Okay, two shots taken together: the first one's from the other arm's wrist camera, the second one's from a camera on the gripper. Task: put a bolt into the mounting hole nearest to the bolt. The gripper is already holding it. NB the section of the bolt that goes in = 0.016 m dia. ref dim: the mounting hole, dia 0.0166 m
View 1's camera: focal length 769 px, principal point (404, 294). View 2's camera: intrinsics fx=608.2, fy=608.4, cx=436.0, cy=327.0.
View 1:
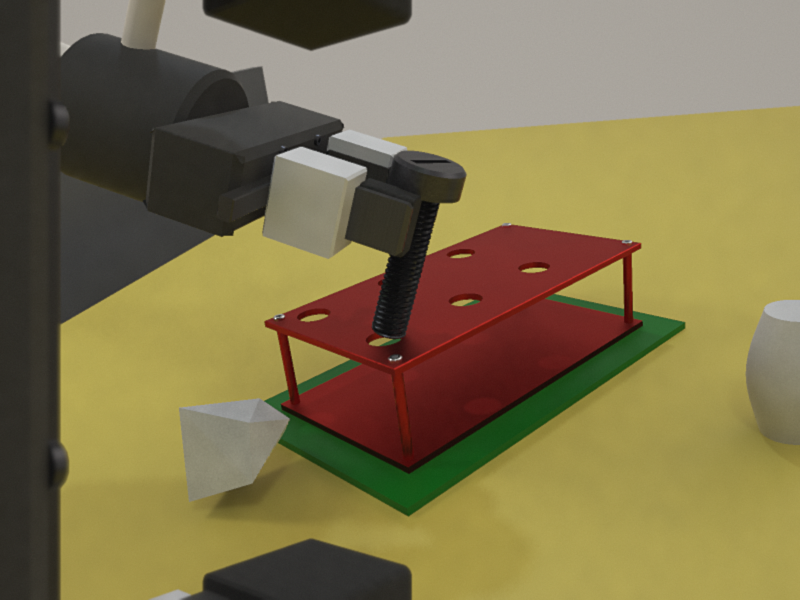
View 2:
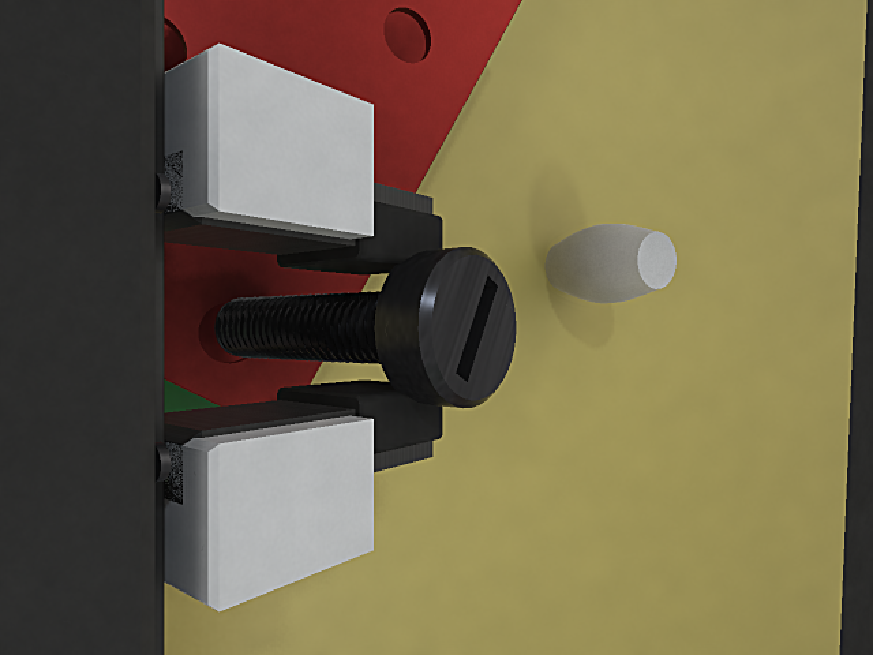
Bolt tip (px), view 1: (388, 331)
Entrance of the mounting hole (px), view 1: (384, 337)
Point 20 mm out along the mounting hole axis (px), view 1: (378, 295)
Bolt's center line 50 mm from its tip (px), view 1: (414, 226)
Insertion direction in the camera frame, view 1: [0.12, 0.93, 0.34]
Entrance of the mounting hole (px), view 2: (230, 332)
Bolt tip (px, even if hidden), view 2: (239, 327)
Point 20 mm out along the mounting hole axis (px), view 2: (248, 337)
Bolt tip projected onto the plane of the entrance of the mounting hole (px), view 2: (237, 327)
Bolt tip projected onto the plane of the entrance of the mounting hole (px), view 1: (389, 336)
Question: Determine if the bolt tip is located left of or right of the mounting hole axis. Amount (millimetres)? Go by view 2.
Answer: Right, 2 mm
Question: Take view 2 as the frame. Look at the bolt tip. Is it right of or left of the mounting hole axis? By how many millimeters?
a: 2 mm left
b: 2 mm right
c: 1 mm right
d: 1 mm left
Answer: b
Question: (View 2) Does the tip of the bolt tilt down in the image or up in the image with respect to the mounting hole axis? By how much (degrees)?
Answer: Down, 2°
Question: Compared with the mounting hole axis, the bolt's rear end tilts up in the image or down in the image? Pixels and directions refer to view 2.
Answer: Up
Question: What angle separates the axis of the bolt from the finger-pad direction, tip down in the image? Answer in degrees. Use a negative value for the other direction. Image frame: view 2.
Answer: 0
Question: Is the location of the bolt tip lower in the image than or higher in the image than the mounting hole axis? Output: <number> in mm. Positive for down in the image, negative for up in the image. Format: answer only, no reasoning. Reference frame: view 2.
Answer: -2
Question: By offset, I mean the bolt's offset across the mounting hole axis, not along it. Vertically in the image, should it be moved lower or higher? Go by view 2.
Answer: Lower
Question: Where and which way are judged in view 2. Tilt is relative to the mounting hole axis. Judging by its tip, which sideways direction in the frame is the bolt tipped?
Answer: Left
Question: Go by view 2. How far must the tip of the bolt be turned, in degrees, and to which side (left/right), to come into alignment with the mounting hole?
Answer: 20 degrees, right
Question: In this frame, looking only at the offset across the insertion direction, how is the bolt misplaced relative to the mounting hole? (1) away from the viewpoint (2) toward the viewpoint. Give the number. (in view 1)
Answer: 1
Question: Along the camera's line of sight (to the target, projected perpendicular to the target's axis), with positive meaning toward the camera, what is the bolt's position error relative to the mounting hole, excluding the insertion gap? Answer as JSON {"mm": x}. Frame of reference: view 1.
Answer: {"mm": -1}
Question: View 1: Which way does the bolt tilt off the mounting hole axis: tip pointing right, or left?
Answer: Left
